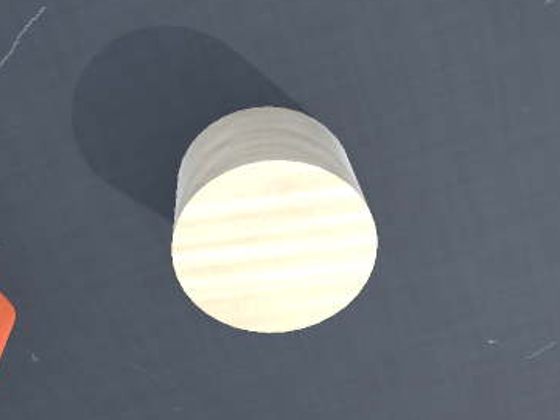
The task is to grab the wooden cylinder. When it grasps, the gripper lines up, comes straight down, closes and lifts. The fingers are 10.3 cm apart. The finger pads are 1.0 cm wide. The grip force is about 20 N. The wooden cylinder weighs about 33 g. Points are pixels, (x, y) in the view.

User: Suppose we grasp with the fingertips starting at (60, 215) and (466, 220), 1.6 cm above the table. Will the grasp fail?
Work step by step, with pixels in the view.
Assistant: Way in: clear.
The fingers overlap it by 1.5 cm from their tips.
Width at the pads: 4.7 cm
Once gripped, the pads press on it head-on.
Weight: about 33 g
Center of mass: (268, 216), 0.0 cm horizontally from the middle of where it's gripped
The pads can hold that.
Answer: No
